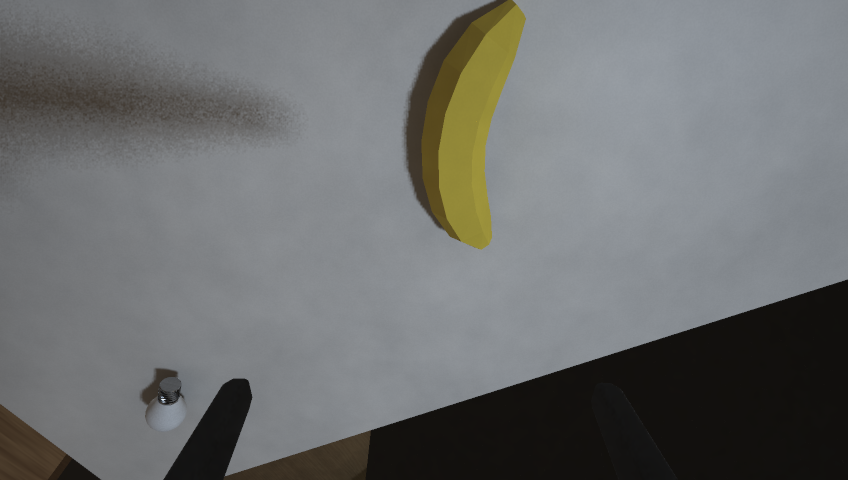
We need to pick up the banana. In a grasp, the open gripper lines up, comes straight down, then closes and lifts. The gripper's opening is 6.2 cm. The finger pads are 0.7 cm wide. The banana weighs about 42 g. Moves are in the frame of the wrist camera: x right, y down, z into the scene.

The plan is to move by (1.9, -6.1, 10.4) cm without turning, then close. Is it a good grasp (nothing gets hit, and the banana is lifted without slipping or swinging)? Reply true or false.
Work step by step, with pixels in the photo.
Open fingertips: (393, 155) and (545, 159)
Their height above the table: 2.8 cm
Way in: clear.
Between the pads: nothing. They close 0.4 cm short of it.
Answer: false

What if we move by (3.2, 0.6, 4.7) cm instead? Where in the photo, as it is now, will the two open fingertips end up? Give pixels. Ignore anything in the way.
(426, 355) and (645, 358)

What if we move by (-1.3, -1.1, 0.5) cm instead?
(194, 321) and (516, 326)

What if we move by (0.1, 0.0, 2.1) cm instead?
(289, 359) and (563, 363)

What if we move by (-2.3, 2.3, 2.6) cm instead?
(193, 452) and (454, 455)

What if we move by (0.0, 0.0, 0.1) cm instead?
(253, 386) and (590, 390)

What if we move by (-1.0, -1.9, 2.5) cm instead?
(248, 272) and (512, 277)
